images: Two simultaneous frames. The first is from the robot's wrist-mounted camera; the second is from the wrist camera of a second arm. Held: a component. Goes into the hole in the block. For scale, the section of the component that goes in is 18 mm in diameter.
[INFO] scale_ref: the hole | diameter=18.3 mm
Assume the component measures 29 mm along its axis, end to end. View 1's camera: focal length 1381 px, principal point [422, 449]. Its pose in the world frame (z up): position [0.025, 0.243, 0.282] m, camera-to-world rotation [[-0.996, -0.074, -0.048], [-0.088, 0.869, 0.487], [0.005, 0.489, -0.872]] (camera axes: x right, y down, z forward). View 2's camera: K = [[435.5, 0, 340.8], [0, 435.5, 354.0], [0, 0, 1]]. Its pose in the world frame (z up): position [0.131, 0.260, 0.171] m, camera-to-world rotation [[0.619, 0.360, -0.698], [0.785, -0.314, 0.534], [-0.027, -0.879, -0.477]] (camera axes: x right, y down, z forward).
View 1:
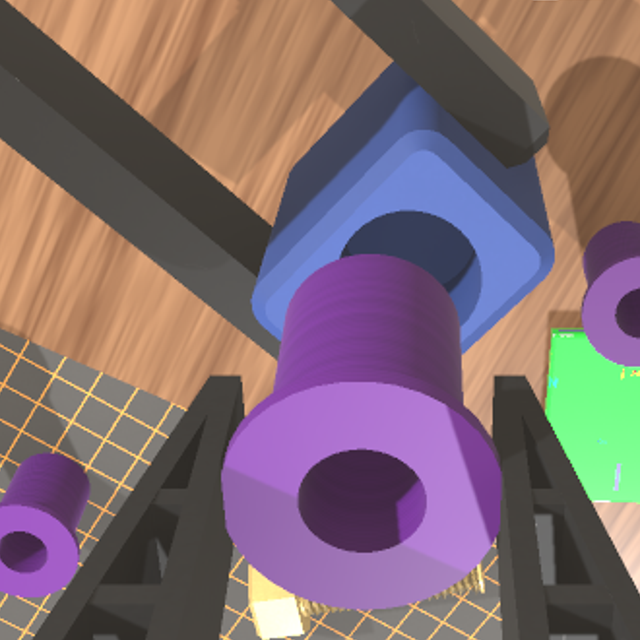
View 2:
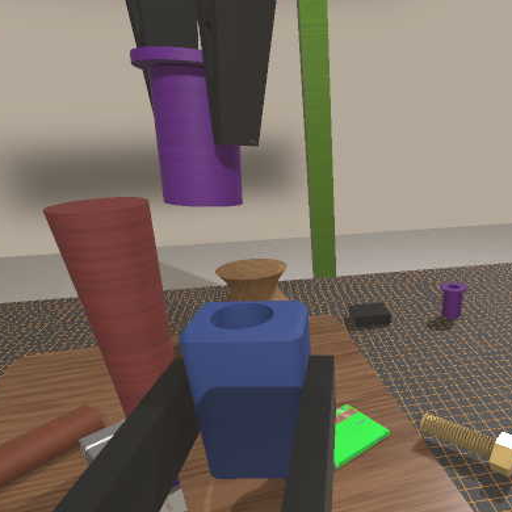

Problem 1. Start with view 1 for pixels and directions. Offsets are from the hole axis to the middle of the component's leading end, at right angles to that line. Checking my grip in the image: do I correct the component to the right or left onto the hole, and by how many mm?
Right, 3.7 mm

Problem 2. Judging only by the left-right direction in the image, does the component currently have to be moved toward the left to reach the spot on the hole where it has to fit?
No

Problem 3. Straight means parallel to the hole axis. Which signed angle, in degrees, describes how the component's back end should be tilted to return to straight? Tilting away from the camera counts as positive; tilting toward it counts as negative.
-6°

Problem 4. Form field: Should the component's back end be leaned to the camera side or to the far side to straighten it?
The back end should be leaned 6° to the camera side.

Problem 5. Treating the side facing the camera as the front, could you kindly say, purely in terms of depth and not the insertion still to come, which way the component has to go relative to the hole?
Toward the back

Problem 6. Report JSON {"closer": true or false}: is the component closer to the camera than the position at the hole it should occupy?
{"closer": true}

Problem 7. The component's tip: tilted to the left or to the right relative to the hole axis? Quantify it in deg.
1 degree left

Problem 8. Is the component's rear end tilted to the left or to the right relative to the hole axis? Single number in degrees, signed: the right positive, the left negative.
1
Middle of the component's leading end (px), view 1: [372, 333]
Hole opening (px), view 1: [409, 280]
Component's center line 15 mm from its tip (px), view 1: [367, 414]
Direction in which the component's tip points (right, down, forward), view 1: [0.00, -0.57, 0.82]
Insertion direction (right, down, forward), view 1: [0.01, -0.48, 0.88]
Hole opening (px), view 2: [242, 315]
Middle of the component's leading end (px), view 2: [204, 202]
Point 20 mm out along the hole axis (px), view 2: [231, 246]
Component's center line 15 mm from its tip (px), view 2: [198, 131]
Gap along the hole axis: 32.8 mm
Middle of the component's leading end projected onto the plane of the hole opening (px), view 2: [225, 326]
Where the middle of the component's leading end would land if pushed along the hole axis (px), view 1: [382, 224]
